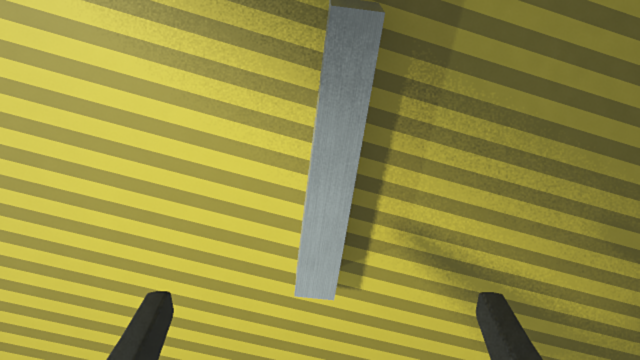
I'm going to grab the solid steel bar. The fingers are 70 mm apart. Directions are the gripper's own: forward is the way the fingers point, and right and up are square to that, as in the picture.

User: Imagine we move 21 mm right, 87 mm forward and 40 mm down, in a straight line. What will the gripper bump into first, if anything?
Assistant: Nothing
